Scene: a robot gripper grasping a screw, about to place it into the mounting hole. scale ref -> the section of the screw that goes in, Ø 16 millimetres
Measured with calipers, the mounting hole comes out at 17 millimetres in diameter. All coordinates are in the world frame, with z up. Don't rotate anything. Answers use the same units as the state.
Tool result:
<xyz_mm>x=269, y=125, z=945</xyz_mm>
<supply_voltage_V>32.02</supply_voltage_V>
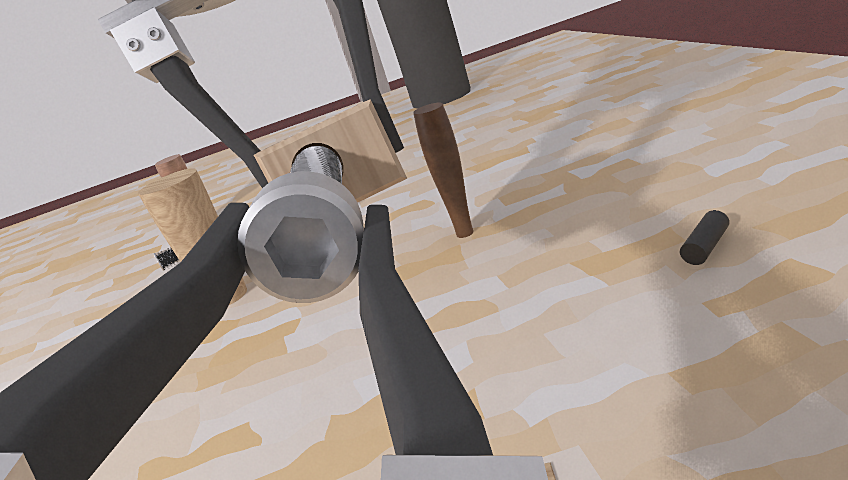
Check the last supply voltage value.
32.02 V
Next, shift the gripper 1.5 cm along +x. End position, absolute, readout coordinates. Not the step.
x=284, y=125, z=945
